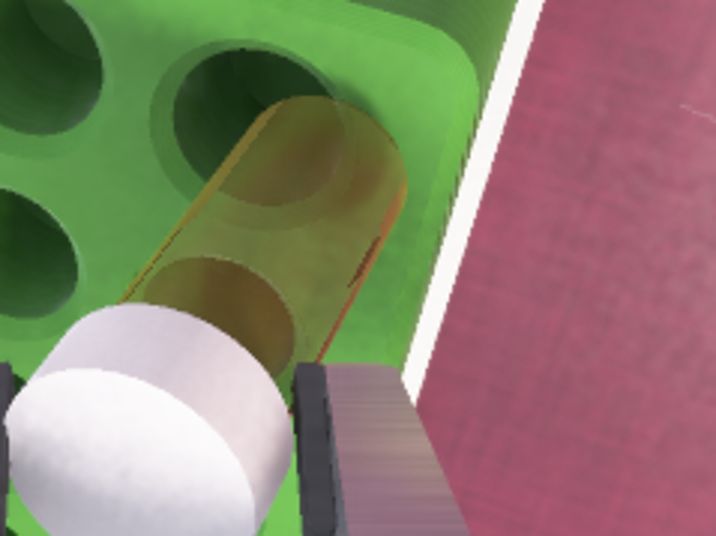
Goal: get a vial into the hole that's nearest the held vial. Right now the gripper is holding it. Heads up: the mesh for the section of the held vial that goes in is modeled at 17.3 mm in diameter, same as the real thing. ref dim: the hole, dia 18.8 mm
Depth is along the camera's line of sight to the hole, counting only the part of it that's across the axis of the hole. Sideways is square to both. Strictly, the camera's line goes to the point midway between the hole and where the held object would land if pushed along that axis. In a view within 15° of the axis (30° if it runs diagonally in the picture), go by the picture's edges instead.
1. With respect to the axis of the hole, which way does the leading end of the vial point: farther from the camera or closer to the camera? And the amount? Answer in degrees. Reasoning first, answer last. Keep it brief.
If it were straight, the vial would be seen about 33° from end-on
It's seen about 34° from end-on
Its tail end leans 34 - 33 = 1° farther from the camera, so its leading end points closer to the camera
Final answer: Closer, 1 deg

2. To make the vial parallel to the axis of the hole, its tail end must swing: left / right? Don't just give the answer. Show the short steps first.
Leading end at (326, 168)
30 mm back along its center line: (219, 334)
If it were straight, that would be at (239, 339)
The difference has a component of 19.6 px left
At about 11.78 px/mm, that's 19.6 / 11.78 = 1.7 mm
Its tail end leans asin(1.7 / 30) = 3° that way, so its leading end points right
Final answer: Right

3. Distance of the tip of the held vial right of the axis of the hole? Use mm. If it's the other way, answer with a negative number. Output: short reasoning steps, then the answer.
Leading end at (326, 168), hole at (251, 138)
Gap along the axis ≈ 3.0 mm
Pushed straight in, it lands at (333, 154)
Its miss has a component of 79.4 px right
Scale that way ≈ 9.66 px/mm
Offset = 79.4 / 9.66 = 8.2 mm
Final answer: 8.2

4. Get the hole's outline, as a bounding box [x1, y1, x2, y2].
[166, 57, 339, 215]

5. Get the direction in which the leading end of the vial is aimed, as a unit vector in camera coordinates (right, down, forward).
[0.41, -0.50, 0.77]

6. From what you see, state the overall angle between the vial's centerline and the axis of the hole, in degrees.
3 deg
